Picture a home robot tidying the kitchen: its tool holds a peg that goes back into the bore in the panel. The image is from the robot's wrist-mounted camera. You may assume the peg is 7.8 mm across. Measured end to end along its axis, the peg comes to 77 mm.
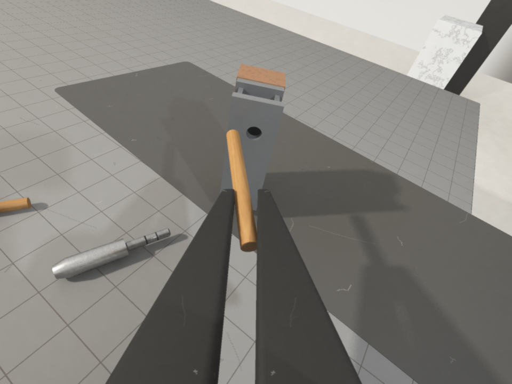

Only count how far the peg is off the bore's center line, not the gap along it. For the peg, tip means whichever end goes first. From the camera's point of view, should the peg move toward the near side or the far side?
Toward the far side.
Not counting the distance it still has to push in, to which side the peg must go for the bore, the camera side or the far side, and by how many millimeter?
To the far side, 1.9 mm.
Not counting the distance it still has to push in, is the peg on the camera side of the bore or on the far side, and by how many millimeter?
On the camera side, 1.9 mm.
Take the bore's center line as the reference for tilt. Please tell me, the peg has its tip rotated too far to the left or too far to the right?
Too far to the left.
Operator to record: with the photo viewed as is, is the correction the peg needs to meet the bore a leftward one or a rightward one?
Rightward
